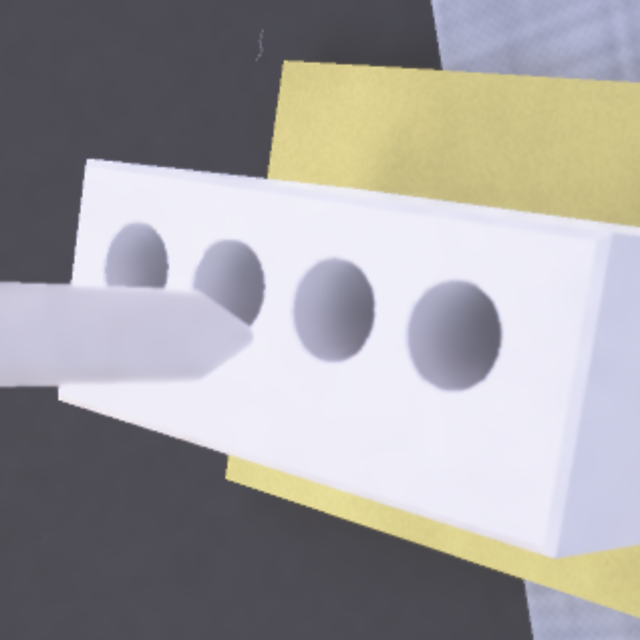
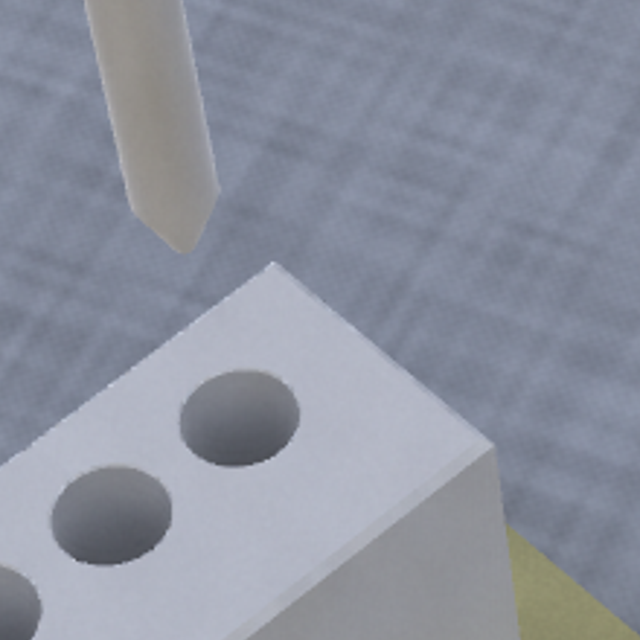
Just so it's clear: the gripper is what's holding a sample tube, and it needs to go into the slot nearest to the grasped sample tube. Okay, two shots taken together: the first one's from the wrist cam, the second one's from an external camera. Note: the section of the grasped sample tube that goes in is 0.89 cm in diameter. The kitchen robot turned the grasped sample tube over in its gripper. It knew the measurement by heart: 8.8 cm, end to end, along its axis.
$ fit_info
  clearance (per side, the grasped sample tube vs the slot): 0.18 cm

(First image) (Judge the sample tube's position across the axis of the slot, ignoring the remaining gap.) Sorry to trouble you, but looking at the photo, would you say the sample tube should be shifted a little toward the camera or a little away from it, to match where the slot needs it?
toward
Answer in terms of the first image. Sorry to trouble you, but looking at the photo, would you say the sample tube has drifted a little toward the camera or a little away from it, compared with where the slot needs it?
away
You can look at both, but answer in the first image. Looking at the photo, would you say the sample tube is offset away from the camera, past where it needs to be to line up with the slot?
Yes
